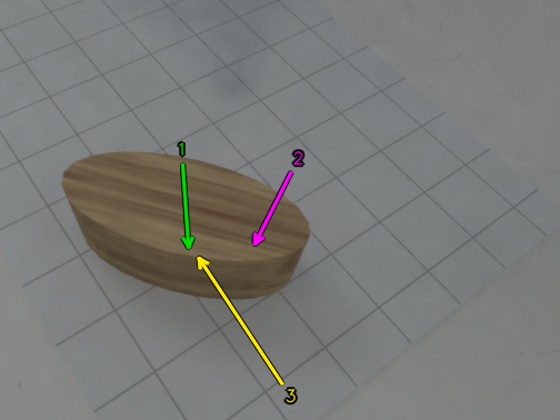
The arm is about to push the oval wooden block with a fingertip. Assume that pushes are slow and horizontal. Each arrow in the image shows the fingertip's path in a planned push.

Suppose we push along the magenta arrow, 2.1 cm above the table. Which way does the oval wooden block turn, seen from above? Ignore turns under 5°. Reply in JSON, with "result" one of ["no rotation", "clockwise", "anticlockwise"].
{"result": "clockwise"}
